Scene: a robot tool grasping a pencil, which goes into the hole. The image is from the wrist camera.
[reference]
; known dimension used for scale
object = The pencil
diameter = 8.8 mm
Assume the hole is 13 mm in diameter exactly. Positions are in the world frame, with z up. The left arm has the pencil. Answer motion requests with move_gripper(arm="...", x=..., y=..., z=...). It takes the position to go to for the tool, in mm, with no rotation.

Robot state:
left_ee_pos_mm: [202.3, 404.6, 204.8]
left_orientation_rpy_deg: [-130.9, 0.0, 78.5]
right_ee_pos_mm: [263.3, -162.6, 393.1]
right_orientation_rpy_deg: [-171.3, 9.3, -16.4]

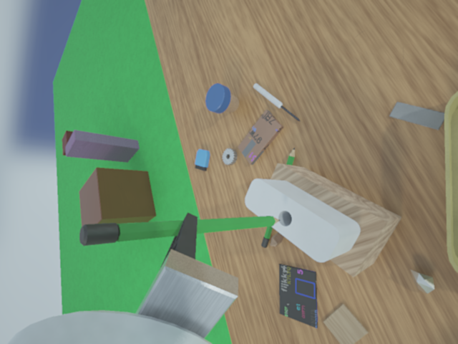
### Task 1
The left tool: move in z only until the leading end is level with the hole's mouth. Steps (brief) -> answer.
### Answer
Now at [202.3, 404.6, 204.8]
Move by [0.0, 0.0, -8.8]
x: 202.3 + 0.0 = 202.3
y: 404.6 + 0.0 = 404.6
z: 204.8 - 8.8 = 196.0
Answer: move_gripper(arm="left", x=202.3, y=404.6, z=196.0)
